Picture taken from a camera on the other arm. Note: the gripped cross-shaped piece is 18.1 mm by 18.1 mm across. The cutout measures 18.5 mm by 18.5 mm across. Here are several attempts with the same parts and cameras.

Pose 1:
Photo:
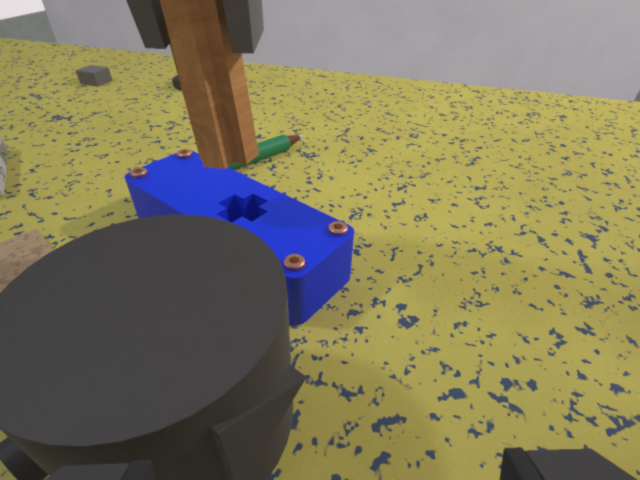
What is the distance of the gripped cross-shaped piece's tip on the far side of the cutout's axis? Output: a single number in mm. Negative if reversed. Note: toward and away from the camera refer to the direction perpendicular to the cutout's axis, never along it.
-2
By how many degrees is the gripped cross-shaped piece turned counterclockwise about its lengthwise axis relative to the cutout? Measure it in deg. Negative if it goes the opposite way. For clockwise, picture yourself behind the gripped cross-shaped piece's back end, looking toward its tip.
17
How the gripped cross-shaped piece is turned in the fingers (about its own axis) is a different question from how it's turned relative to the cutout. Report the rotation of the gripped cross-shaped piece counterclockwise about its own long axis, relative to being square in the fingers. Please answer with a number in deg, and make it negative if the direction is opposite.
-16
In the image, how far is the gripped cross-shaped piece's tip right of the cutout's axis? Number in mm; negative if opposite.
-2
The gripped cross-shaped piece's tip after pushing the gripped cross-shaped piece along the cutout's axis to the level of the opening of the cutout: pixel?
[237, 210]

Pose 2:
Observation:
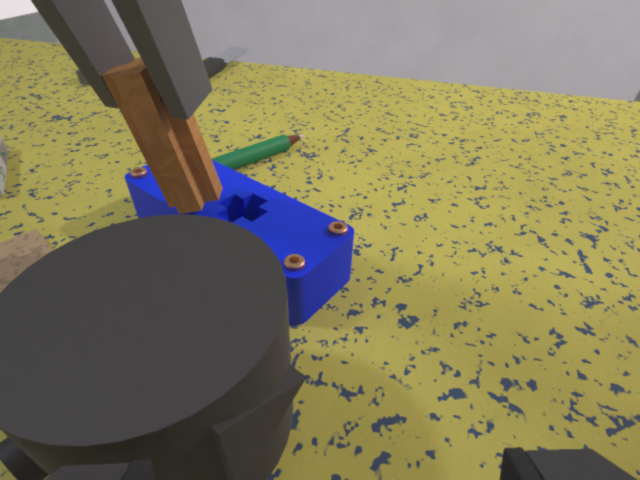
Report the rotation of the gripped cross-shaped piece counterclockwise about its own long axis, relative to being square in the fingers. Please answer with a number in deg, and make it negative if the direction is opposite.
22
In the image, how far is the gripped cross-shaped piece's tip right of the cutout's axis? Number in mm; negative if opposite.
-16
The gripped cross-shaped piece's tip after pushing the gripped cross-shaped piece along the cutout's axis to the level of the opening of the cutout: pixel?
[199, 209]

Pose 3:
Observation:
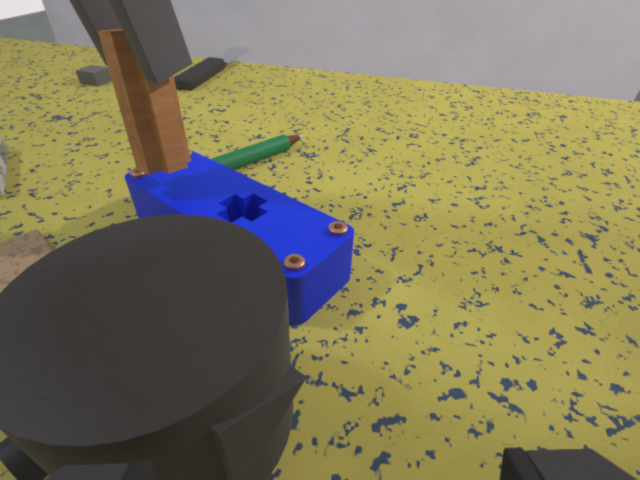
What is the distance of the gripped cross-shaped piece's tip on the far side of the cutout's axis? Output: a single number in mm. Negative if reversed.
22
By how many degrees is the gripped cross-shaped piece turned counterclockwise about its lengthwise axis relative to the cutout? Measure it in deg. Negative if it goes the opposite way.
0
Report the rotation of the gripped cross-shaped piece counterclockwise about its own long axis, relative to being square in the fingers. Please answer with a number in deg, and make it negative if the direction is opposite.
0
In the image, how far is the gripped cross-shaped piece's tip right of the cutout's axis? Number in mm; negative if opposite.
-25
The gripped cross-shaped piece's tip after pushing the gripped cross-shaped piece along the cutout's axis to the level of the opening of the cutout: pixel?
[170, 187]

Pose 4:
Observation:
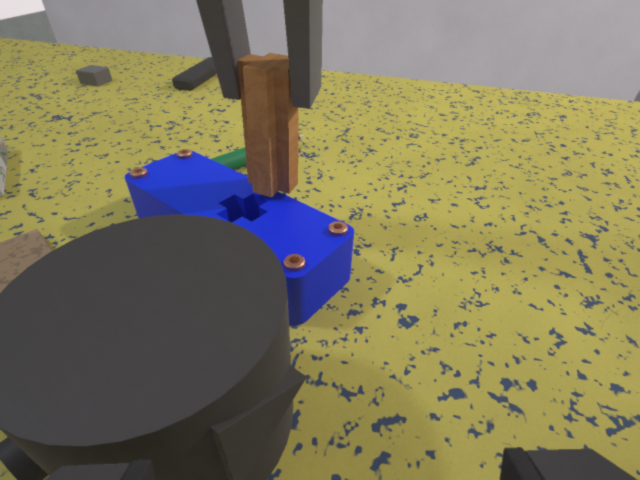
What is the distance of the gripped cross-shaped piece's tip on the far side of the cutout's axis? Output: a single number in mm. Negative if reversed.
12
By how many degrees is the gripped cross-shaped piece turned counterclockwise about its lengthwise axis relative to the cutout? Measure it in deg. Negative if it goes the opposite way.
17
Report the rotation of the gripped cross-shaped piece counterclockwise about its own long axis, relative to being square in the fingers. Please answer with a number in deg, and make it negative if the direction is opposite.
-7
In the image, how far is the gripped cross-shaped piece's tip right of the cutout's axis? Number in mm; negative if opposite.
12
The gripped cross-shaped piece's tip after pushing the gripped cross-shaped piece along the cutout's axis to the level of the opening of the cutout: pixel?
[273, 188]

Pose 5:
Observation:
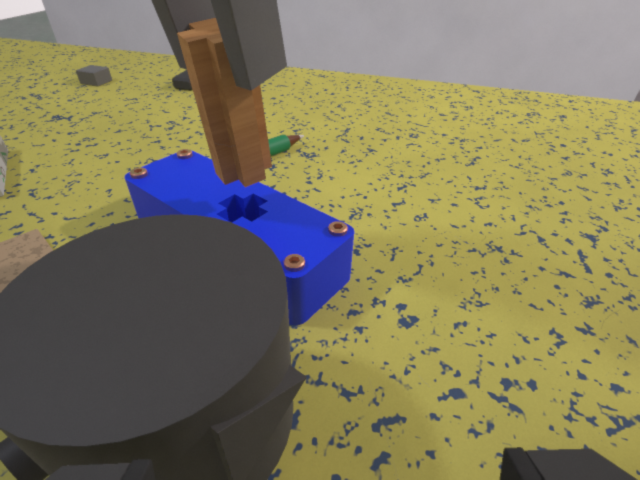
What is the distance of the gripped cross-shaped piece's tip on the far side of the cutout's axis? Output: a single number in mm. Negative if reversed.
1
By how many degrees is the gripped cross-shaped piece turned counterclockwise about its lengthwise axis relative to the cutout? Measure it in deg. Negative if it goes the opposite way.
-18
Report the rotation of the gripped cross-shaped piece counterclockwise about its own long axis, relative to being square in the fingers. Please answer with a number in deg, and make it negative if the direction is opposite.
-18
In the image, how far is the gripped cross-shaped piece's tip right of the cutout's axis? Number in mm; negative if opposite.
2
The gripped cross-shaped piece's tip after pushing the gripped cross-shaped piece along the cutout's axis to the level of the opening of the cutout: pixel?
[248, 205]
